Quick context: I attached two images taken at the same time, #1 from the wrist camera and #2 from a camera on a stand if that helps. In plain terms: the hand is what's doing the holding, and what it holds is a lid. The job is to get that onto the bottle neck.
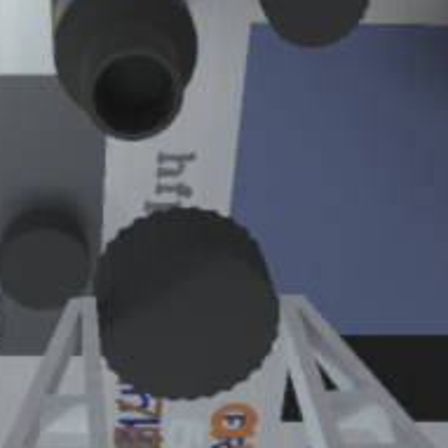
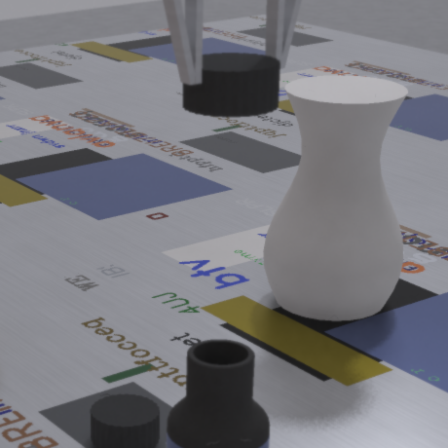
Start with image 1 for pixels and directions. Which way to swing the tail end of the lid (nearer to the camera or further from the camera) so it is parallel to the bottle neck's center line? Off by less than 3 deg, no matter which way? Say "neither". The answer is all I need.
neither
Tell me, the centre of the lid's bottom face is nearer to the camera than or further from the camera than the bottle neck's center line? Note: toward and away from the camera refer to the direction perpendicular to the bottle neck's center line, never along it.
nearer
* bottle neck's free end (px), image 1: (134, 95)
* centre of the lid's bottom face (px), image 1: (179, 283)
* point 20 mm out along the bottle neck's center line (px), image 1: (141, 133)
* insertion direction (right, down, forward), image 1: [-0.01, -0.56, 0.83]
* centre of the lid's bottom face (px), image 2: (230, 106)
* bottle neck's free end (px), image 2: (220, 352)
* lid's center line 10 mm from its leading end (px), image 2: (231, 72)
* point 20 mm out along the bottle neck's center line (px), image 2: (223, 296)
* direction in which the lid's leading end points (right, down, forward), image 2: [0.02, 0.91, 0.42]
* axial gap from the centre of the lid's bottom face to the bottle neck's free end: 81.7 mm
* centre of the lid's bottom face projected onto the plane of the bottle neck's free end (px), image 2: (220, 354)
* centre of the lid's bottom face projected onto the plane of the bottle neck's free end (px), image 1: (139, 90)
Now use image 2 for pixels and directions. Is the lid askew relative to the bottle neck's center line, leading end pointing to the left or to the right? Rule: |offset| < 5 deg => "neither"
neither
